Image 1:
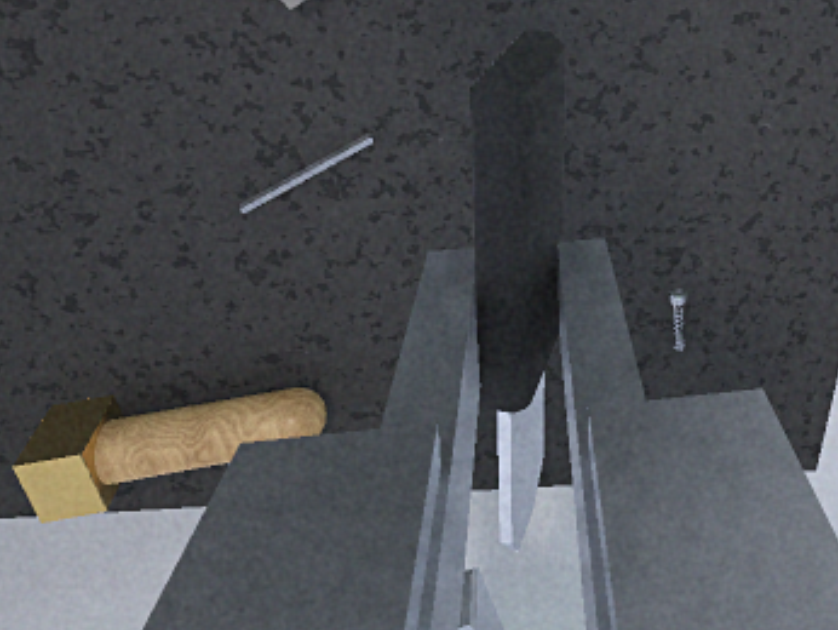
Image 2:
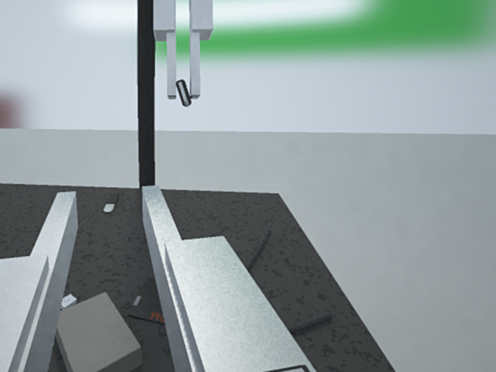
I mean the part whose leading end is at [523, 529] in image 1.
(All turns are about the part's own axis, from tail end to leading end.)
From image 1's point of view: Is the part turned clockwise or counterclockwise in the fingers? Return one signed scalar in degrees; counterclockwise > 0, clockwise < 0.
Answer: -18
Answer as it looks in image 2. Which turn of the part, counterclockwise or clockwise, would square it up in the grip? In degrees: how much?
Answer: 18° clockwise
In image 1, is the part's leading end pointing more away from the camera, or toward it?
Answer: Away
